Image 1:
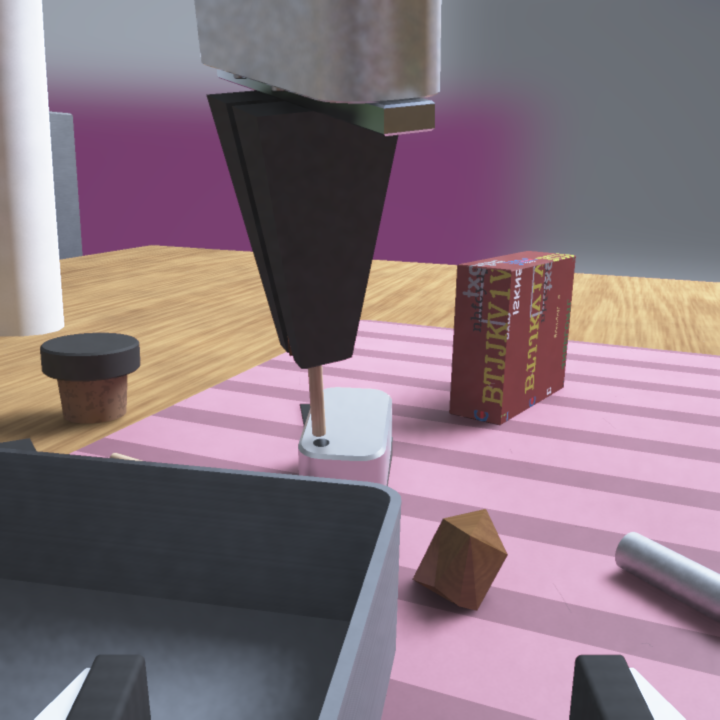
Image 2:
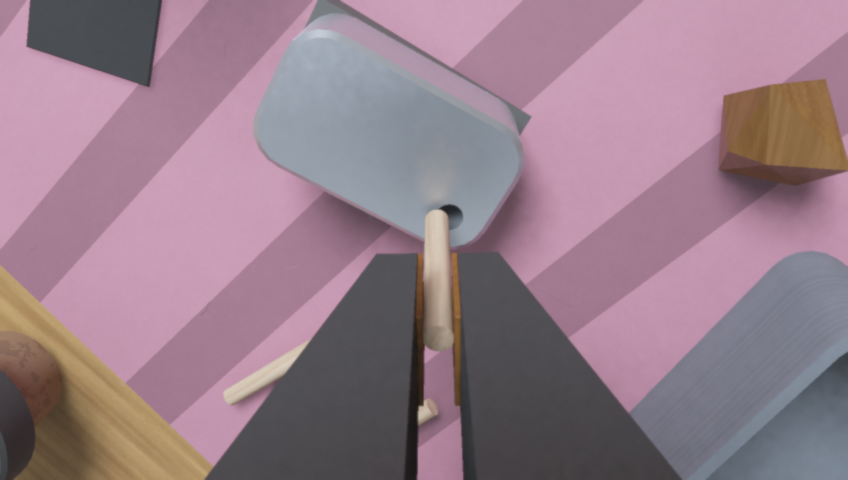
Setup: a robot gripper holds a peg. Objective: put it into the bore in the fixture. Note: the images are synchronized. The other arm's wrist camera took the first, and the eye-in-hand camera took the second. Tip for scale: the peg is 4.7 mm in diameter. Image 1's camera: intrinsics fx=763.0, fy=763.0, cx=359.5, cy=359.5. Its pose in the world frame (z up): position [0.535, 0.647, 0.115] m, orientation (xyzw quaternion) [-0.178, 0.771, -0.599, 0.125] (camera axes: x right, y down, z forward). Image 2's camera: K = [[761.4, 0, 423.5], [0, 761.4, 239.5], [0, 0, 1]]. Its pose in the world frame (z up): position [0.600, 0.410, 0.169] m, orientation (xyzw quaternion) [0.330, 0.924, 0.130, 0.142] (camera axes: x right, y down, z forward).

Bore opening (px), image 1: (321, 442)
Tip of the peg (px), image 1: (319, 433)
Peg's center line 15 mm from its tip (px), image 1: (316, 394)
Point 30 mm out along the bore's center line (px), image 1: (319, 361)
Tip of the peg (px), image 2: (436, 220)
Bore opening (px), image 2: (449, 217)
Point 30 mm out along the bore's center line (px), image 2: (449, 286)
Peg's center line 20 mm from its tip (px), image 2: (437, 269)
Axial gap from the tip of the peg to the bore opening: 2 mm
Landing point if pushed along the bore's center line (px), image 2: (437, 216)
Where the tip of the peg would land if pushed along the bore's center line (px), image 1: (319, 439)
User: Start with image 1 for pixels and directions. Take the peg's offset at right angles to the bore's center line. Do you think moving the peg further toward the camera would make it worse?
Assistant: No
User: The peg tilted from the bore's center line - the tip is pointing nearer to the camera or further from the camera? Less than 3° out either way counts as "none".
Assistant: none
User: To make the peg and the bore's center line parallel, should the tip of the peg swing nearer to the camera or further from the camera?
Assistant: Nearer
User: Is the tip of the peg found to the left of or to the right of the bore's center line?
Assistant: Left
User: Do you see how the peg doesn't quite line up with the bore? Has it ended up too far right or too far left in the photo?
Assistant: It's ended up too far left.
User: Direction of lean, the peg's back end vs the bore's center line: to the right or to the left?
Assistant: Left
